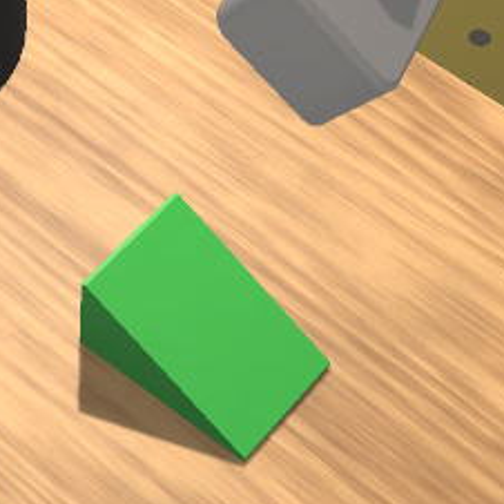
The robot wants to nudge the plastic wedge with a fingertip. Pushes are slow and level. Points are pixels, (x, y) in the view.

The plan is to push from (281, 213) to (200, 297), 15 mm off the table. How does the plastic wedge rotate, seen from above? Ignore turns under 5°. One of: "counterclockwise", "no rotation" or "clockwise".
no rotation
